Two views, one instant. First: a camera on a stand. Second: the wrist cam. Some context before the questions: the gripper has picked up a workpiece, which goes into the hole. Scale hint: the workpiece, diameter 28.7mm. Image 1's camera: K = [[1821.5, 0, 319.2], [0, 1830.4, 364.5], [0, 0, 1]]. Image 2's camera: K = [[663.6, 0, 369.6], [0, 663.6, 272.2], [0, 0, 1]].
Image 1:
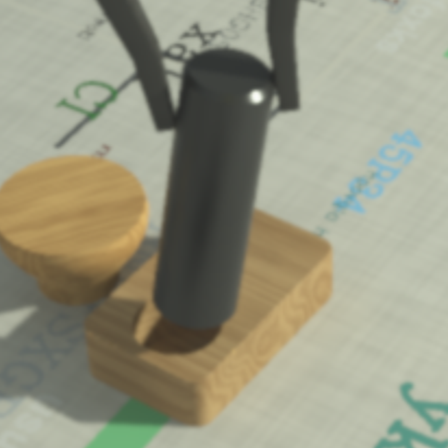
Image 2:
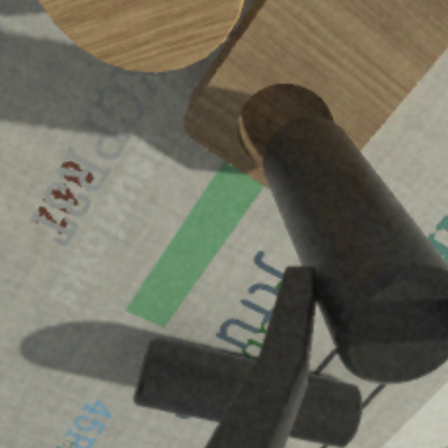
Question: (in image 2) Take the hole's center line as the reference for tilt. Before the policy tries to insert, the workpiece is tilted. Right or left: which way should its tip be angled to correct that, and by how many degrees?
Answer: Right, 10 degrees
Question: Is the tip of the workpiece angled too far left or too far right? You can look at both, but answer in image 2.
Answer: Too far left
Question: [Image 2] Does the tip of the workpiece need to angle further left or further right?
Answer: Further right
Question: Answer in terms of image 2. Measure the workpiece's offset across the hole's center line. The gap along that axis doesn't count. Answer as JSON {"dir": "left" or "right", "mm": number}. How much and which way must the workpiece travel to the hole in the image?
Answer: {"dir": "left", "mm": 6.0}
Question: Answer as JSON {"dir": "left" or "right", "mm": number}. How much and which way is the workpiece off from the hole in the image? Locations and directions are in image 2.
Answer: {"dir": "right", "mm": 6.0}
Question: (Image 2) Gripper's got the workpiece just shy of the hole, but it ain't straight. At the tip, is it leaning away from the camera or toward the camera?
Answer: Away
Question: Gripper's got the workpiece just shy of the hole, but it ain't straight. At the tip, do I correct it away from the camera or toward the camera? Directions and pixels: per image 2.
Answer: Toward
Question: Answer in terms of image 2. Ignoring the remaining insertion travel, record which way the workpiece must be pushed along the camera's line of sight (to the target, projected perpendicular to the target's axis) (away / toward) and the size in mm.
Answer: Toward, 4.8 mm
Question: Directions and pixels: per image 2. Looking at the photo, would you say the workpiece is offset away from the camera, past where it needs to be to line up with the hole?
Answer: Yes
